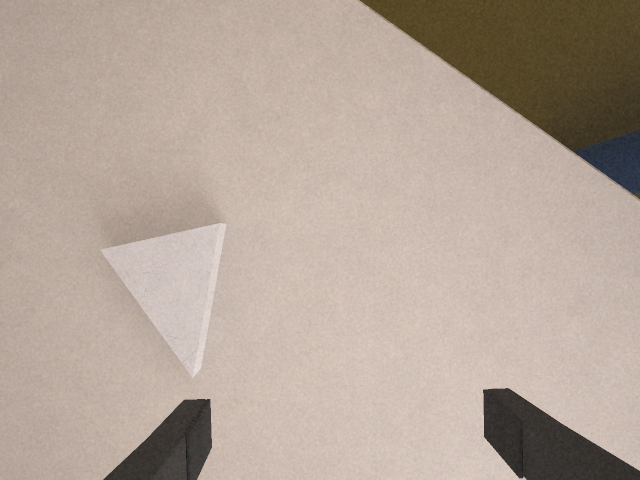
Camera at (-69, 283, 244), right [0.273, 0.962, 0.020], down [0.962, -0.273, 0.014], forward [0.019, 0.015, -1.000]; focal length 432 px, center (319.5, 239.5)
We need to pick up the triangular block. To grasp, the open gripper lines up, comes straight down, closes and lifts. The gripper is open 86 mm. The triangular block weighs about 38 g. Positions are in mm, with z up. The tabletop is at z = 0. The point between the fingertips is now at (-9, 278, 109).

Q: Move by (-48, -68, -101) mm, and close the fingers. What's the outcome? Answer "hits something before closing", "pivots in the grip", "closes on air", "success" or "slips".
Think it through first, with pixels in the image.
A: Open fingertips: (109, 292) and (267, 287)
Their height above the table: 8 mm
Way in: clear.
The fingers overlap it by 10 mm from their tips.
Width at the pads: 44 mm
Once gripped, the pads press on it about 25° from head-on.
Weight: about 38 g
Center of mass: (176, 281), 5 mm horizontally from the middle of where it's gripped
The pads can hold that.
Answer: success

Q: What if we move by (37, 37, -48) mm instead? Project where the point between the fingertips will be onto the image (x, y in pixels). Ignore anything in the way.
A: (443, 428)
